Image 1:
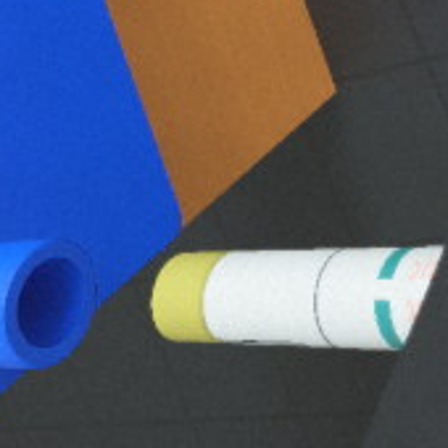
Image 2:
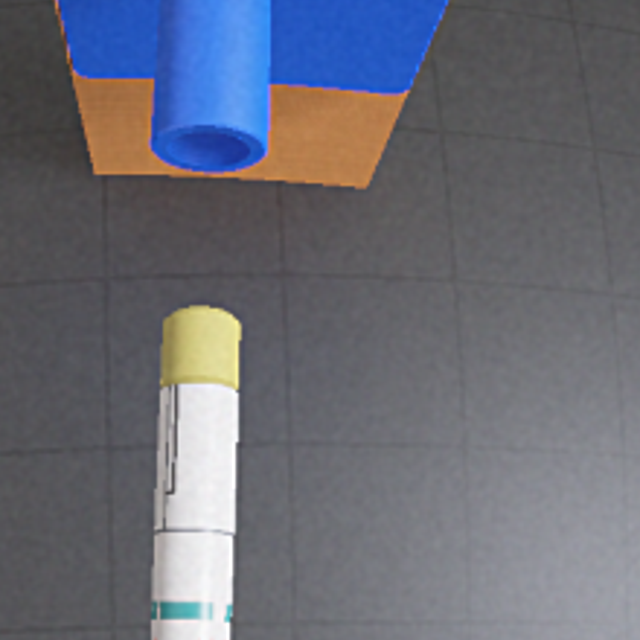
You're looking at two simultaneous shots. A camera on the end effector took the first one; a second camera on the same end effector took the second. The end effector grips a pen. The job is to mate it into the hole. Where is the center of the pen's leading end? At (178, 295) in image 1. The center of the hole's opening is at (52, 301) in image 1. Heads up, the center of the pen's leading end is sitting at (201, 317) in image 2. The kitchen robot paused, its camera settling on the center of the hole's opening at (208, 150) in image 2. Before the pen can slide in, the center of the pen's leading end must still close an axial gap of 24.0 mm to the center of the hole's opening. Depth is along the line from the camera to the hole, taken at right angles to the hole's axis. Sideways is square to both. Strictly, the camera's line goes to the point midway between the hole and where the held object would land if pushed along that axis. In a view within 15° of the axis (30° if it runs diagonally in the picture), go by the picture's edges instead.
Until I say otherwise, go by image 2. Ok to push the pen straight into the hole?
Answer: Not yet. Swing the pen's rear end 3.1 deg further from the camera, pivoting on its leading end. Then guide it straight in.
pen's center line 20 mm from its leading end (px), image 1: (292, 296)
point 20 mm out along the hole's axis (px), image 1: (154, 298)
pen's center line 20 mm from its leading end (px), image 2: (196, 468)
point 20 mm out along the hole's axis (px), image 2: (202, 287)
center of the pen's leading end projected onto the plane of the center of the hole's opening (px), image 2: (208, 151)
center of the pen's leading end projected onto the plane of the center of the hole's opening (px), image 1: (54, 299)
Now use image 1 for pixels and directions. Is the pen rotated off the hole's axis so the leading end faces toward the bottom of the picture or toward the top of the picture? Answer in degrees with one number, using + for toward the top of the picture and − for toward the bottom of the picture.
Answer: 1.4
